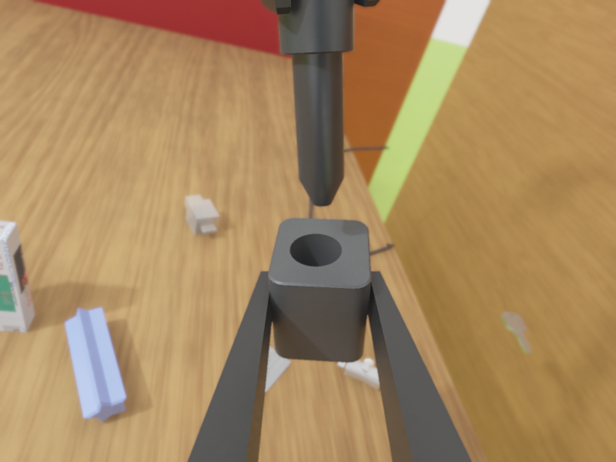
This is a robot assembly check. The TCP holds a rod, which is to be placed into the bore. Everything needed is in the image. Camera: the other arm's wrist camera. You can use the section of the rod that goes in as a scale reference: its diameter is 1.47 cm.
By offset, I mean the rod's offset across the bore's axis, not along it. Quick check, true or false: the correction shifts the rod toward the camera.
True
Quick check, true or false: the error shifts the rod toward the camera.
False
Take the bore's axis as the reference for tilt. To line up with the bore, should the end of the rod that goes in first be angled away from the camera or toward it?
away
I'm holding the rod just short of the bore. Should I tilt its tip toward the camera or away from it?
Away from the camera.
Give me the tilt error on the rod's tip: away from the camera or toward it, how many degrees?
Toward the camera, 13°
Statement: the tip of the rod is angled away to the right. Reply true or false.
true
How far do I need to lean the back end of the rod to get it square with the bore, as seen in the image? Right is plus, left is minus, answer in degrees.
2°
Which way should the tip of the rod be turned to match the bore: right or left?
Left
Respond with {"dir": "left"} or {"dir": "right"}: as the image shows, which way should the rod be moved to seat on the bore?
{"dir": "left"}
